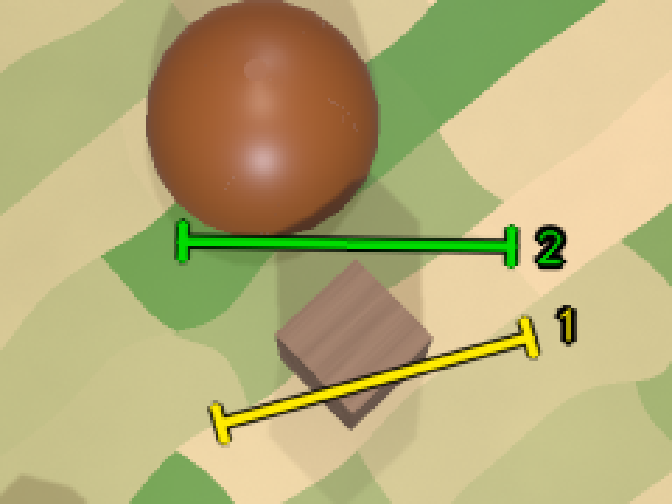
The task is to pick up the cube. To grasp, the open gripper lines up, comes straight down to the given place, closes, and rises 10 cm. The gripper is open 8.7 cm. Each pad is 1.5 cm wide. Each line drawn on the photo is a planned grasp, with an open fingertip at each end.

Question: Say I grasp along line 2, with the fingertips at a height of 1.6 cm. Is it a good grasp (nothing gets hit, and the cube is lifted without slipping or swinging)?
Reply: No
